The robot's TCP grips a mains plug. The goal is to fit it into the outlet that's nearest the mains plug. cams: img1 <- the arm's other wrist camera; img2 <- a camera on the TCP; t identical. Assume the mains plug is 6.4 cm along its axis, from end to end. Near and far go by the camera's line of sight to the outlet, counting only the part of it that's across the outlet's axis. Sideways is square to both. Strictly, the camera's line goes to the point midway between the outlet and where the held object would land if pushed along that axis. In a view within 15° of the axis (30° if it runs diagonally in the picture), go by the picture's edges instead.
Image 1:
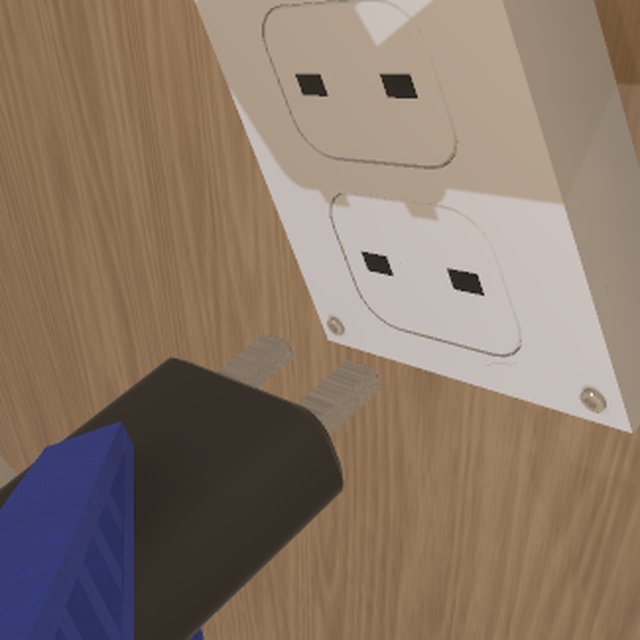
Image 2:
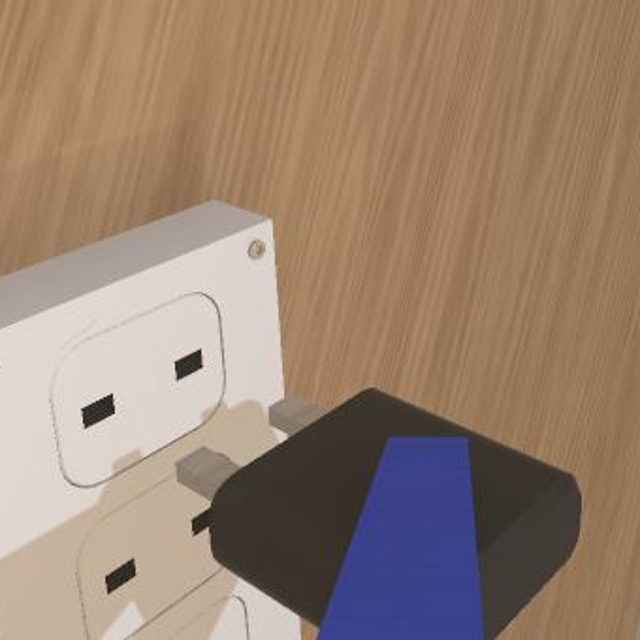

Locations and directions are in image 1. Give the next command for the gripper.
It's lined up and straight, so guide it straight in.
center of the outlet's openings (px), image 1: [419, 272]
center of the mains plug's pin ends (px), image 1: [321, 357]
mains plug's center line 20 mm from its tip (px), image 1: [241, 425]
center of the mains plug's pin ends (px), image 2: [235, 433]
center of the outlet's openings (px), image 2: [145, 387]
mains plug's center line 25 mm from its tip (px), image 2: [330, 483]
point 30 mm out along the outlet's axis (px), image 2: [242, 438]
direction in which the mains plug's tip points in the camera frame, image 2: [-0.80, -0.19, 0.57]
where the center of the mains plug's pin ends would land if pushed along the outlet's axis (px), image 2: [145, 386]
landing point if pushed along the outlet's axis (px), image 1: [419, 272]
